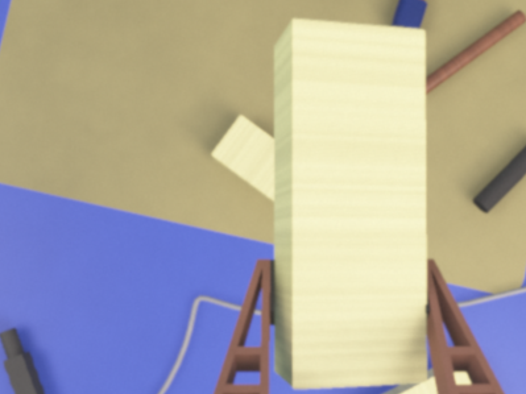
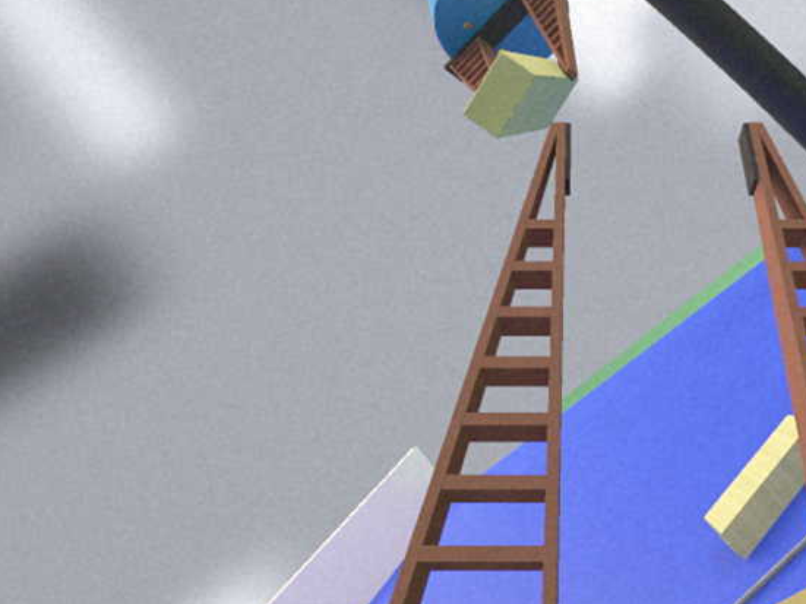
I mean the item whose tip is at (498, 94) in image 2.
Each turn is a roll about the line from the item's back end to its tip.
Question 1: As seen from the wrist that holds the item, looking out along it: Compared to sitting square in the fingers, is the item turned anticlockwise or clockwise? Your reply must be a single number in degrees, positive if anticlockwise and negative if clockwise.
-13

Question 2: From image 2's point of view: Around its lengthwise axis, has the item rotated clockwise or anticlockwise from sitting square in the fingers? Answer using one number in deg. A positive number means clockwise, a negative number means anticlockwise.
-13

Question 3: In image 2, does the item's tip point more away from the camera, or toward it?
Toward

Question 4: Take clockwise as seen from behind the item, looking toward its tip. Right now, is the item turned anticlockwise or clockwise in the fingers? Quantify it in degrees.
13° clockwise
